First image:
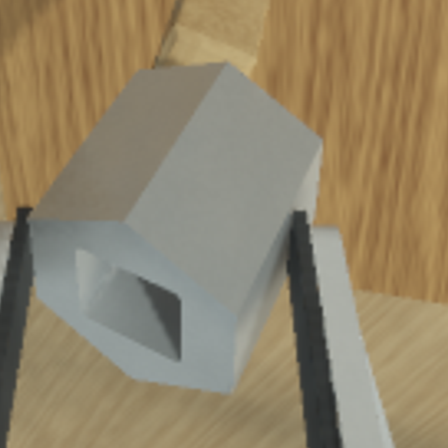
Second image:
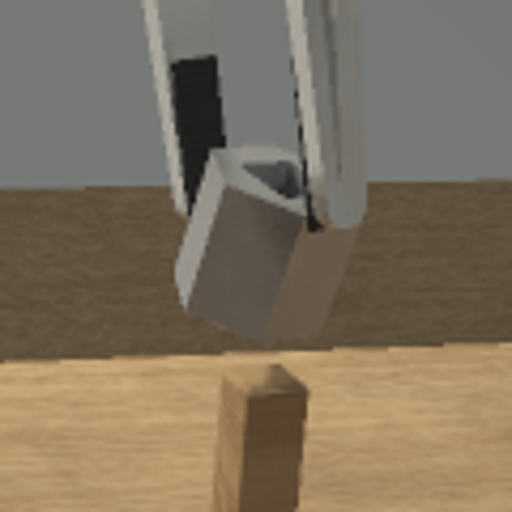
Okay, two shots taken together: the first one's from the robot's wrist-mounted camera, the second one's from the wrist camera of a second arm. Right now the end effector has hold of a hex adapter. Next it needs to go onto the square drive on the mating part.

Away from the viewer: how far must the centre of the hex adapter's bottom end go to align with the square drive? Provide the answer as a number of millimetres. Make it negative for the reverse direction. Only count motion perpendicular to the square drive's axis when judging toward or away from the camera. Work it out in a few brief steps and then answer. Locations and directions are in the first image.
The first image: leading end at [226, 141], square drive at [199, 76]
The second image: leading end at [245, 305], square drive at [265, 375]
Let g be the gap along the axis, d the offset away from the first image's camera, and s the offset to the right in the first image
s ≈ 5.8 mm
In the first image it looks 7.0 mm out along the axis: 0.69 g + 0.73 d - 0.02 s = 7.0
In the second image it looks -4.8 mm across the axis (right is positive): 0.81 d - 0.58 s = -4.8
Solving: g = 12.2 mm, d = -1.8 mm
Answer: 1.8
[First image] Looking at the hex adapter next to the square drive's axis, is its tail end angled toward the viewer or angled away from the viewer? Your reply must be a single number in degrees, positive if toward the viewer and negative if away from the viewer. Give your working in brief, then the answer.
If it were straight, the hex adapter would be seen about 46° from end-on
It's seen about 53° from end-on
Its tail end leans 53 - 46 = 7° away from the viewer, so its leading end points toward the viewer
Answer: -7
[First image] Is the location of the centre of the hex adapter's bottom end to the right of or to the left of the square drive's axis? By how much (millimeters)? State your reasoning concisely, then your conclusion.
Leading end at [226, 141], square drive at [199, 76]
Gap along the axis ≈ 12.2 mm
Pushed straight on, it lands at [241, 78]
Its miss has a component of 41.2 px to the right
Scale that way ≈ 7.12 px/mm
Offset = 41.2 / 7.12 = 5.8 mm
Answer: Right, 5.8 mm
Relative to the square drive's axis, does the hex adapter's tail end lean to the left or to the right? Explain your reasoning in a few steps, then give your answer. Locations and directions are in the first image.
Leading end at [226, 141]
20 mm back along its center line: [153, 264]
If it were straight, that would be at [195, 271]
The difference has a component of 43.0 px to the left
At about 8.83 px/mm, that's 43.0 / 8.83 = 4.9 mm
Its tail end leans asin(4.9 / 20) = 14° that way, so its leading end points to the right
Answer: Left
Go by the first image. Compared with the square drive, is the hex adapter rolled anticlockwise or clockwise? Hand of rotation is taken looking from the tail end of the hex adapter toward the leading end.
Anticlockwise
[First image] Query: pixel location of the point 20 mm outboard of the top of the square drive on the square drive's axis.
[167, 184]
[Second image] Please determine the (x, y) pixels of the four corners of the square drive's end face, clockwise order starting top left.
[227, 367], [280, 363], [304, 383], [250, 387]
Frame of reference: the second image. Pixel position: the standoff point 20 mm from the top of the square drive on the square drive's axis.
[274, 271]
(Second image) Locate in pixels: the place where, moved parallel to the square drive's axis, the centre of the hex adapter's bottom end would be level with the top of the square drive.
[240, 366]
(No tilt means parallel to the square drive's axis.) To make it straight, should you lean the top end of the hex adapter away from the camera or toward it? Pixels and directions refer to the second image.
away
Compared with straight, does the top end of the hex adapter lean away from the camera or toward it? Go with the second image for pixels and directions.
toward
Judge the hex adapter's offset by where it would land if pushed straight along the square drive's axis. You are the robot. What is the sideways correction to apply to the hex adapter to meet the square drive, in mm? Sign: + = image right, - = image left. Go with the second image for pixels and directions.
+4.7 mm
